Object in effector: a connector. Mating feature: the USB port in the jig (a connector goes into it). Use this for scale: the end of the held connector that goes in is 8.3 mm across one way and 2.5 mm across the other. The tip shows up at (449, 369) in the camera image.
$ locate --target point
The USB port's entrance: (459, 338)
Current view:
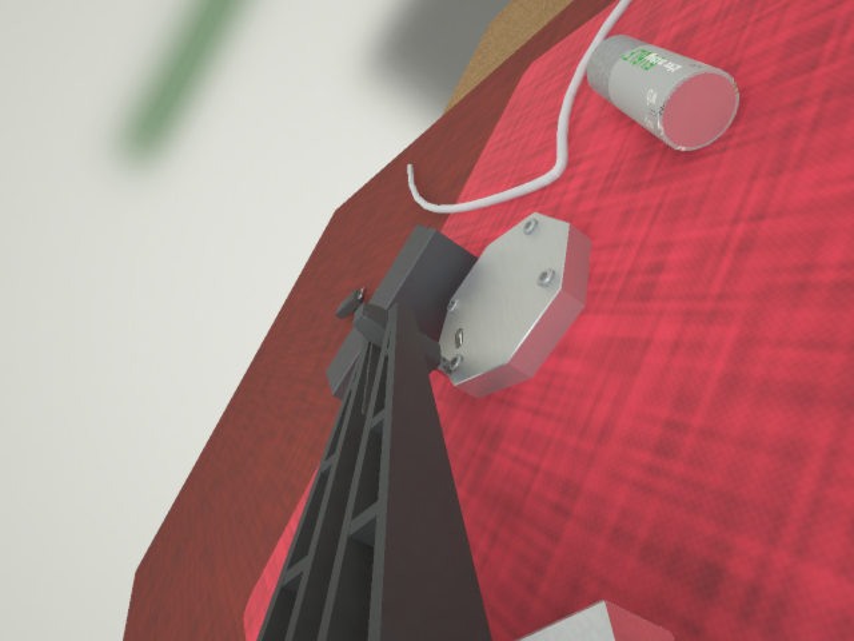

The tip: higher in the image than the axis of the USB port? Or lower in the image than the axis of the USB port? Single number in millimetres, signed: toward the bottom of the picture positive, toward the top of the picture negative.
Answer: 11.6
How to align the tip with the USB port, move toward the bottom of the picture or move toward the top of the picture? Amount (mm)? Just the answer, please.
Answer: Up, 11.6 mm
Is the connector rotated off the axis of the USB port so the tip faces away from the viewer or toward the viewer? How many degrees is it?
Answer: Away, 1 deg
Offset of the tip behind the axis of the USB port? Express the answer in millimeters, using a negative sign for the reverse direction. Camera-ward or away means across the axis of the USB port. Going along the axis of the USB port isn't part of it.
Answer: -6.7
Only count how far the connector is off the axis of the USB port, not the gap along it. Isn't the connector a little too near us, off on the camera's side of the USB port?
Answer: Yes
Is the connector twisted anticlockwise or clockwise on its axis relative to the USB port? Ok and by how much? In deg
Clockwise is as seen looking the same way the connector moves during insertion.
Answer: Anticlockwise, 1 deg
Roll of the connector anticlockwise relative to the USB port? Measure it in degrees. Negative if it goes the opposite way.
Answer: 1
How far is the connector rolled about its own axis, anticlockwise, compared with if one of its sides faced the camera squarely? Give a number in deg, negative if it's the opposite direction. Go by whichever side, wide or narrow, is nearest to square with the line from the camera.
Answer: -34
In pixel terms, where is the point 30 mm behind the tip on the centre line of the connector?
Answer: (380, 327)
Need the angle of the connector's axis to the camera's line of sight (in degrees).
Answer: 63 deg
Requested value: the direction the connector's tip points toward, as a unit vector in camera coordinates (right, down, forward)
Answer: [0.77, 0.51, 0.38]
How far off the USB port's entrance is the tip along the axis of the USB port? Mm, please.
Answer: 0.2 mm
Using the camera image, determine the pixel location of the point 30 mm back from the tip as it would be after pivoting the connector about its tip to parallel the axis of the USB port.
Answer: (378, 329)
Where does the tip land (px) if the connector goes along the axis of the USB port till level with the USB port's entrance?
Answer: (449, 370)
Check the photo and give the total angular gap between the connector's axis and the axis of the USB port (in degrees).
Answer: 3 deg
